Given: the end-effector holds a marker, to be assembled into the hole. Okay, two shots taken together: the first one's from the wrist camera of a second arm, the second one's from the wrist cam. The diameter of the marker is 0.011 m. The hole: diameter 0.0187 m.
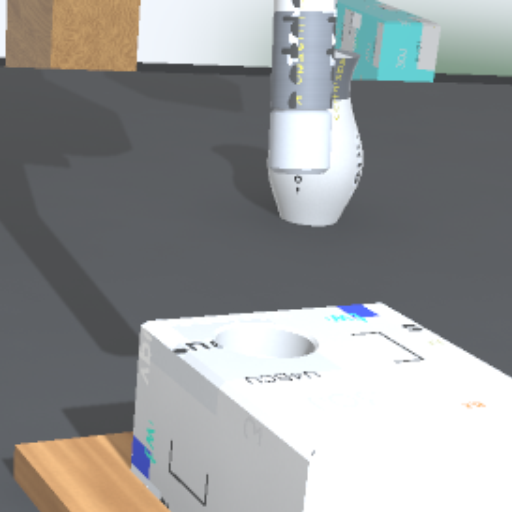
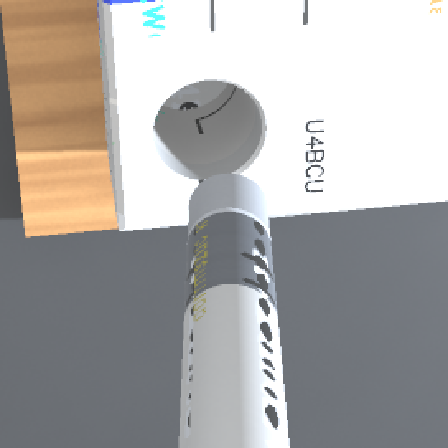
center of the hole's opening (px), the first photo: [265, 339]
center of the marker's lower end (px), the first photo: [298, 172]
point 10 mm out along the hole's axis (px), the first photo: [270, 288]
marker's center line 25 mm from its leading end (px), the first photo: [304, 28]
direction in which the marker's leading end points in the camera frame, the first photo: [-0.01, 0.96, 0.27]
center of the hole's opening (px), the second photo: [208, 132]
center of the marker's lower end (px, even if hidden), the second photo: [228, 204]
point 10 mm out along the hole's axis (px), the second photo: [217, 160]
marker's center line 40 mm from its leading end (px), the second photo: [232, 393]
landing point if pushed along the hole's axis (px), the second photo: [197, 110]
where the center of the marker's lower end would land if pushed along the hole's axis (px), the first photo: [280, 335]
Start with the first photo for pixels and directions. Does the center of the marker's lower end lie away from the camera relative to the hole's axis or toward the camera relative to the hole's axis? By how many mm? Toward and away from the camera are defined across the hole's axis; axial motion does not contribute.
away, 3.6 mm
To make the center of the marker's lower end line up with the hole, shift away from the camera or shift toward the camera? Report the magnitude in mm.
toward, 3.6 mm
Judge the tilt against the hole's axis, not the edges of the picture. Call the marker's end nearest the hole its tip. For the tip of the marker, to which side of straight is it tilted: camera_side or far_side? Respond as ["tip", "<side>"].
["tip", "camera_side"]
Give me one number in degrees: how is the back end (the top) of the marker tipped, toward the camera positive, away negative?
-7.8°
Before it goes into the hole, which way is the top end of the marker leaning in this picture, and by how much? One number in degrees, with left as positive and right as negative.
4.1°
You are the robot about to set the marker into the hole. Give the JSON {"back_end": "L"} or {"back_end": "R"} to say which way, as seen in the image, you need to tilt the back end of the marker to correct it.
{"back_end": "R"}
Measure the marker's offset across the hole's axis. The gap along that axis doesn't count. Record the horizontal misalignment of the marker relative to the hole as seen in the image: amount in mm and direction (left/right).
2.8 mm right
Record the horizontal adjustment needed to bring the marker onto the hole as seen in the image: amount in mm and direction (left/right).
2.8 mm left
